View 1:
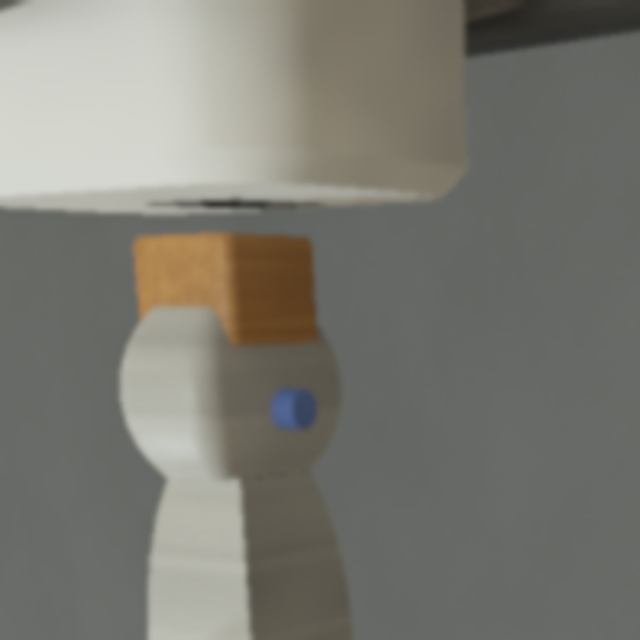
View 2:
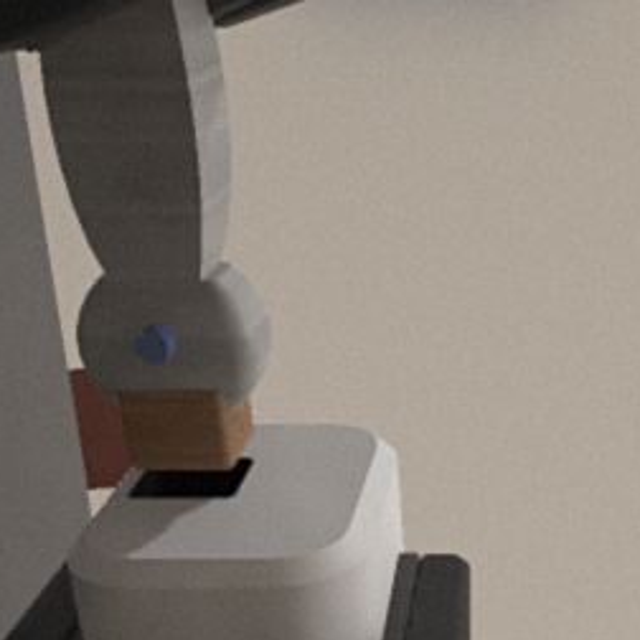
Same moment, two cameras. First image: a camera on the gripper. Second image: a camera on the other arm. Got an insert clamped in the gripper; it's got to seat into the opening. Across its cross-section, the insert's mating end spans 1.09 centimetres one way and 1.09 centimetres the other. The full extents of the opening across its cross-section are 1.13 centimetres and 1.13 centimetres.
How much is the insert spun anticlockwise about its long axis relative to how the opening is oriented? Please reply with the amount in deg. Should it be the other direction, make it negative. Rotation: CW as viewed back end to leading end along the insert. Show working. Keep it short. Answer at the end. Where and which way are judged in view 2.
Across its leading end, its midline runs from (146, 450) to (242, 451)
Matched to the opening, that would run from (146, 450) to (242, 450)
So it's rolled about 1° clockwise
Answer: -1

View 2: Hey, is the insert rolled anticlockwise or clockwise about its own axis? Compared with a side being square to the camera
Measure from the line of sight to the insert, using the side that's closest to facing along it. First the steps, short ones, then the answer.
Across its leading end, its midline runs from (146, 450) to (242, 451)
Square to the camera, that would run from (144, 456) to (243, 445)
So it's rolled about 19° clockwise
Answer: clockwise

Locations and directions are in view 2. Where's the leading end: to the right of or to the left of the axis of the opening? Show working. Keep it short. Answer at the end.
Leading end at (194, 450), opening at (192, 477)
Gap along the axis ≈ 2.5 mm
Pushed straight in, it lands at (197, 472)
Its miss has a component of 5.9 px to the right
Scale that way ≈ 9.62 px/mm
Offset = 5.9 / 9.62 = 0.6 mm
Answer: right

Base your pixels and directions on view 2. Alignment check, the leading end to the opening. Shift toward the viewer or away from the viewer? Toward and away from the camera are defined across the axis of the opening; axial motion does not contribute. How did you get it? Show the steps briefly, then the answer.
View 2: leading end at (194, 450), opening at (192, 477)
View 1: leading end at (223, 236), opening at (235, 204)
Let g be the gap along the axis, d the offset away from view 2's camera, and s the offset to the right in view 2
s ≈ 0.6 mm
In view 2 it looks 2.8 mm out along the axis: 0.92 g + 0.38 d = 2.8
In view 1 it looks -1.2 mm across the axis (right is positive): -0.48 d - 0.88 s = -1.2
Solving: g = 2.5 mm, d = 1.4 mm
Answer: toward

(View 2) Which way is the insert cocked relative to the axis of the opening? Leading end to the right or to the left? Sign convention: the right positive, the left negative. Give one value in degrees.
0
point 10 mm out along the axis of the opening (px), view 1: (244, 330)
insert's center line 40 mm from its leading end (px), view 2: (131, 45)
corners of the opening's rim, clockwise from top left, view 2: (154, 457), (256, 457), (233, 499), (123, 499)
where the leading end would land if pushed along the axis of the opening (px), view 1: (221, 204)

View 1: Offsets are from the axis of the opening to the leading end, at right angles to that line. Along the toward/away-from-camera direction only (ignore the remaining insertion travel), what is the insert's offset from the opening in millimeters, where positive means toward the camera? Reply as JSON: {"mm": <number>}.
{"mm": -0.9}

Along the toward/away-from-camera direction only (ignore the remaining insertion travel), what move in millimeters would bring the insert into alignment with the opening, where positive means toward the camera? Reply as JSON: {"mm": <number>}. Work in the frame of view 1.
{"mm": 0.9}
